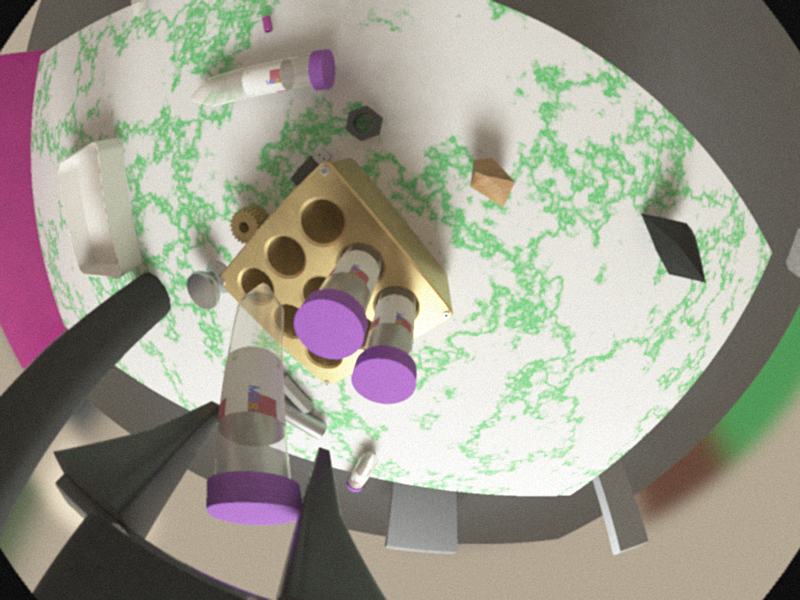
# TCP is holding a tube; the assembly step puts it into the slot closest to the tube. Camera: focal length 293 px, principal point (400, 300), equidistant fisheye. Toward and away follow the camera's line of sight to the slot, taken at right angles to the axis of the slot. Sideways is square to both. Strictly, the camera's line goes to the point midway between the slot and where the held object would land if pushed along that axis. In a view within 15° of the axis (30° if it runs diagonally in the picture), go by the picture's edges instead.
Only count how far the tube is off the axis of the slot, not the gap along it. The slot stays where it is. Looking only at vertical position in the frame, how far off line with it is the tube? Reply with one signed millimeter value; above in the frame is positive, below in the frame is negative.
-5.5 mm
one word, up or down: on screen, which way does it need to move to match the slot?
up
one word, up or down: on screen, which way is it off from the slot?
down
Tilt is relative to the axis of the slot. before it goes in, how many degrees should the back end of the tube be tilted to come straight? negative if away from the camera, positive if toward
-13.1°
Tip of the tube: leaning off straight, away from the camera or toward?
Away
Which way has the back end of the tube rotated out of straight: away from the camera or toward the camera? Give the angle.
Toward the camera, 13.1°
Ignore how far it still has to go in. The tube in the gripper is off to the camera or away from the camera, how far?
Away from the camera, 6.9 mm.
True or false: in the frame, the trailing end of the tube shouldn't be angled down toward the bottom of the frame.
True
